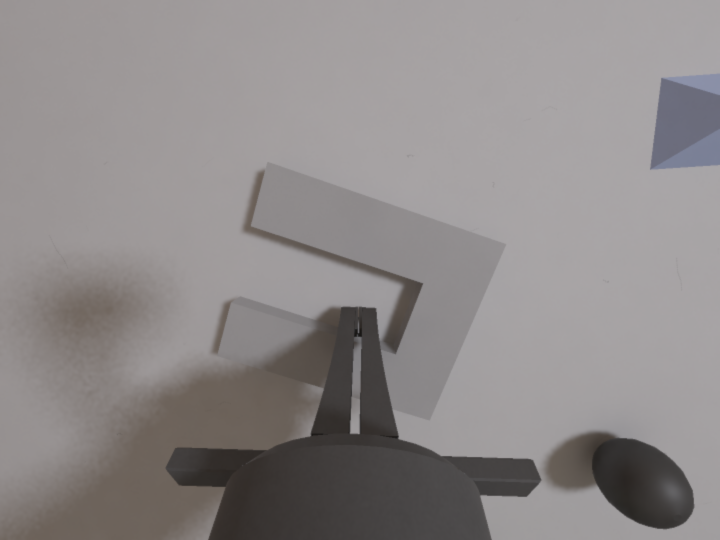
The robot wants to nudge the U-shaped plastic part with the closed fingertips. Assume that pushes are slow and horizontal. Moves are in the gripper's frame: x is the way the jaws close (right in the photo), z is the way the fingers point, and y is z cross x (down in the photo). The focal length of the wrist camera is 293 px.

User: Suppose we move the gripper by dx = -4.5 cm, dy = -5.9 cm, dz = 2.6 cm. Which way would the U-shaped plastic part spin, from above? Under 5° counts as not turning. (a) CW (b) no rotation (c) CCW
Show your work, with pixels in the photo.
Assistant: The push goes from (358, 310) to (262, 169).
In the photo, it goes mostly up.
The center of mass is at (367, 302).
The push's line passes left of the center of mass.
Pushing up, left of the center of mass, turns it clockwise.
Answer: a
